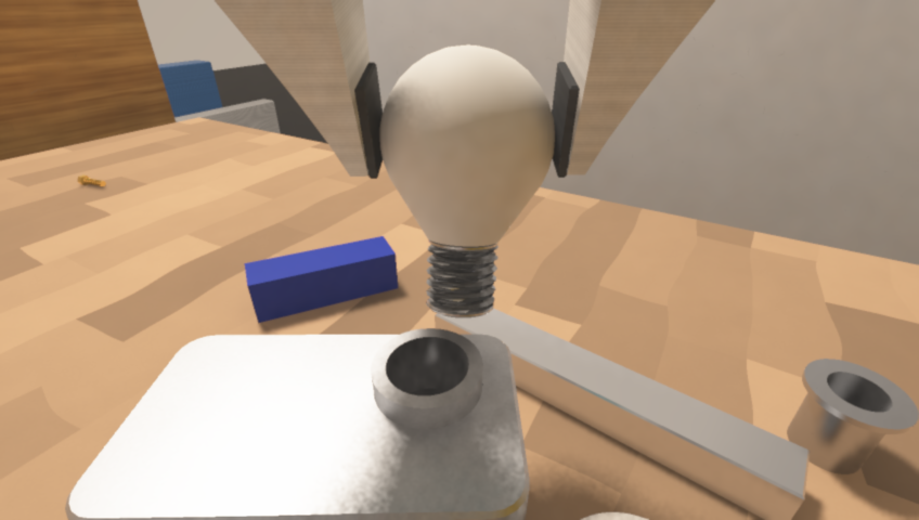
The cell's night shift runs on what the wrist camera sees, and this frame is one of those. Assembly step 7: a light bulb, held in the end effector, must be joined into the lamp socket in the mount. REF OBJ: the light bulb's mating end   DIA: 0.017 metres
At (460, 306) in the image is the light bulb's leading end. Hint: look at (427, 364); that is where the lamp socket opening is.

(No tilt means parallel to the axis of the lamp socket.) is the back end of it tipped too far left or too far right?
right

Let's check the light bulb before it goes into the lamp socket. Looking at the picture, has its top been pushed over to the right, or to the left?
Right

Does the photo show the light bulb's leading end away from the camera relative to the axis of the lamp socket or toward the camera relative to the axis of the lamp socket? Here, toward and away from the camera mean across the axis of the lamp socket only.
Away

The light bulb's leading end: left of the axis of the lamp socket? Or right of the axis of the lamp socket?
Right

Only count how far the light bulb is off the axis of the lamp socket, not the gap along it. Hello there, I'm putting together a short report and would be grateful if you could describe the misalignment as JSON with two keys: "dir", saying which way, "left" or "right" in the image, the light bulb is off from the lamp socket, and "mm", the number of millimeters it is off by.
{"dir": "right", "mm": 7.8}

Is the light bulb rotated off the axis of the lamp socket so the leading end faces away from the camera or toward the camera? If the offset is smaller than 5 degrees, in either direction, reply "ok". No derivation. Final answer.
Toward

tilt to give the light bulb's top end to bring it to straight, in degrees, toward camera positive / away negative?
+16°
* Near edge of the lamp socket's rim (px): (426, 396)
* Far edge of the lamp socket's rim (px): (428, 336)
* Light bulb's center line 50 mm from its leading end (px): (469, 88)
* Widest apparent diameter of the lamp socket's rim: 84 px
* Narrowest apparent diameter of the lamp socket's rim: 59 px
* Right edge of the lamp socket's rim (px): (468, 362)
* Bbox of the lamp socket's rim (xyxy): [385, 336, 468, 395]
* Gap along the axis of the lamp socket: 3.4 mm
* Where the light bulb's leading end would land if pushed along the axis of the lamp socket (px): (460, 317)
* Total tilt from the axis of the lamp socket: 16 degrees
